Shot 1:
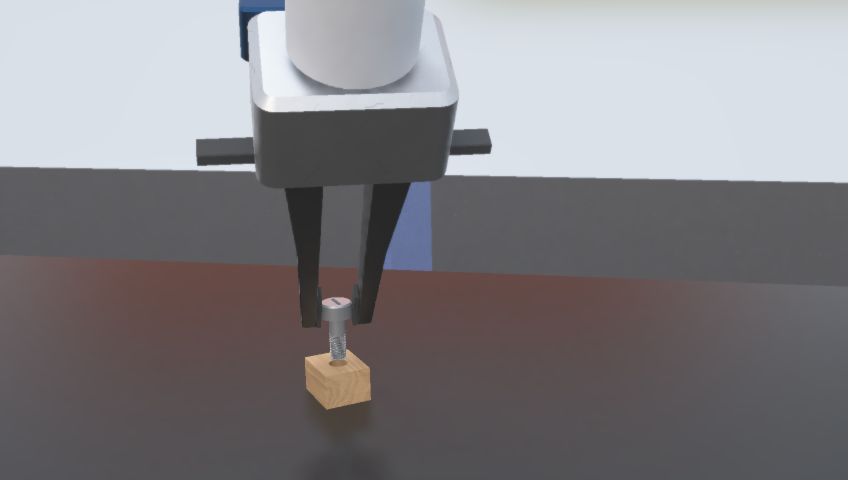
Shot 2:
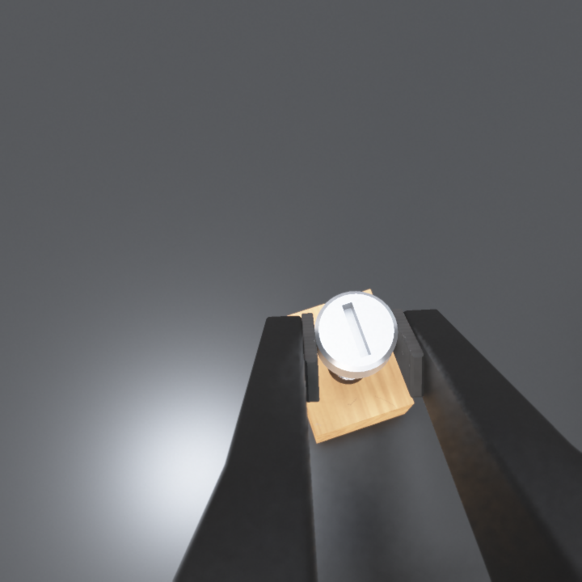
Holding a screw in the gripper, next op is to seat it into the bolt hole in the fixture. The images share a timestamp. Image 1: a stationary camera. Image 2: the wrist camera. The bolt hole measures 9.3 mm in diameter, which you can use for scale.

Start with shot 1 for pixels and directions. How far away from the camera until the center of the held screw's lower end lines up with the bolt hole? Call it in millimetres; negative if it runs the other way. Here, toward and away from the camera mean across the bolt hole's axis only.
0.4

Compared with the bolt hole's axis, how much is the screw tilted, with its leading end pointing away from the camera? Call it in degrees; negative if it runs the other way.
0

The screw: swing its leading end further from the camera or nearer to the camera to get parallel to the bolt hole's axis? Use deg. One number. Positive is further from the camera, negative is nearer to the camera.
0
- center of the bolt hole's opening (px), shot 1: (338, 363)
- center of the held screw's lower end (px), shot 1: (338, 357)
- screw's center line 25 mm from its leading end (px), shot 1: (336, 308)
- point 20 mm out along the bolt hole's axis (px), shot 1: (336, 324)
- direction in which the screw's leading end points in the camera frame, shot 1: [0.02, 0.97, 0.26]
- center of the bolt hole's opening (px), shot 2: (347, 363)
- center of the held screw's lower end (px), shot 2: (349, 362)
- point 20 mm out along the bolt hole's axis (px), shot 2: (352, 342)
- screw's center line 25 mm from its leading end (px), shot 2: (355, 334)
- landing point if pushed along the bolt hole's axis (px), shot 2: (348, 365)
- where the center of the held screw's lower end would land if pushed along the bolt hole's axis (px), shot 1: (338, 363)
